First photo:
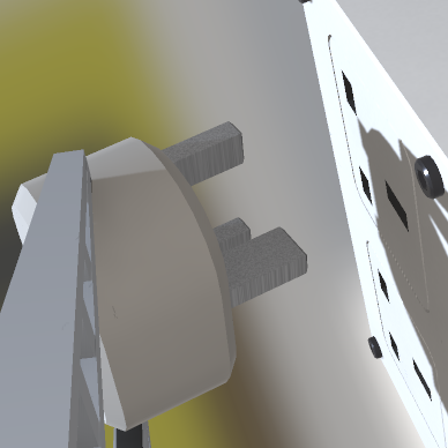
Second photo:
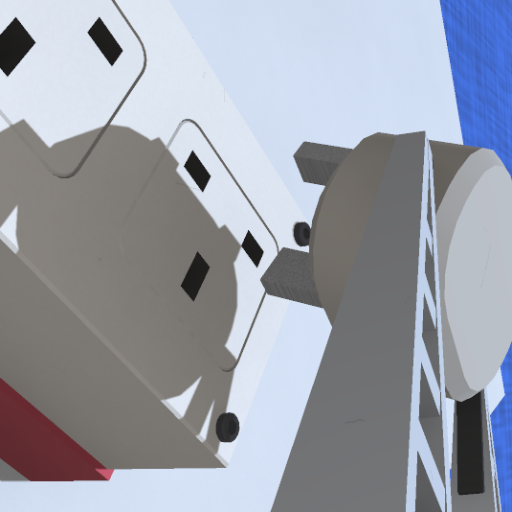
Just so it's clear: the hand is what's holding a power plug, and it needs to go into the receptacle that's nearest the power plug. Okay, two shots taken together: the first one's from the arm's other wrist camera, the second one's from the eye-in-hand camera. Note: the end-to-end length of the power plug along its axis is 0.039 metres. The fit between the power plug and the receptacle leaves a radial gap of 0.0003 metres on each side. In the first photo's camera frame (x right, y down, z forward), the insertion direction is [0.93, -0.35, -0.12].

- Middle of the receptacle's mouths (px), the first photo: (378, 176)
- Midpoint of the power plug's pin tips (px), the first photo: (271, 221)
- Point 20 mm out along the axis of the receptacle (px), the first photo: (264, 219)
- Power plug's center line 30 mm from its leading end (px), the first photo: (110, 295)
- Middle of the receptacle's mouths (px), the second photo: (209, 246)
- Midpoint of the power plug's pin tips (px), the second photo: (293, 240)
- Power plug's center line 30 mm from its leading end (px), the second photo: (440, 271)
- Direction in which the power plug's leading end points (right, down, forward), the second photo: [-0.90, -0.19, 0.39]
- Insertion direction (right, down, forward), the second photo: [-0.93, 0.10, 0.36]
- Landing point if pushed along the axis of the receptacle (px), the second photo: (207, 250)
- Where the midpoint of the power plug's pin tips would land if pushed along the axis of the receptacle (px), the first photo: (381, 180)
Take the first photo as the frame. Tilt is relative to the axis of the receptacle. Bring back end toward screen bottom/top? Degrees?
Toward screen top, 4°
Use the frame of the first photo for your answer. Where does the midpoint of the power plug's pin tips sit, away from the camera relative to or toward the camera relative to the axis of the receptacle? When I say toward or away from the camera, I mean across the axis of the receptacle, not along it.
Toward
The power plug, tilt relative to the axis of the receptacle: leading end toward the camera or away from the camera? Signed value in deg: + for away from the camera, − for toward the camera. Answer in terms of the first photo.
16
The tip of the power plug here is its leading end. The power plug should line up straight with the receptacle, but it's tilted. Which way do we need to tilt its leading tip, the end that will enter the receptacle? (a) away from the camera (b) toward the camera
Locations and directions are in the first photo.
b
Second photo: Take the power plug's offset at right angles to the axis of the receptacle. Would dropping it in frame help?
No
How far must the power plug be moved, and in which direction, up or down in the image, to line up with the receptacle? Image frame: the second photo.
1 mm up
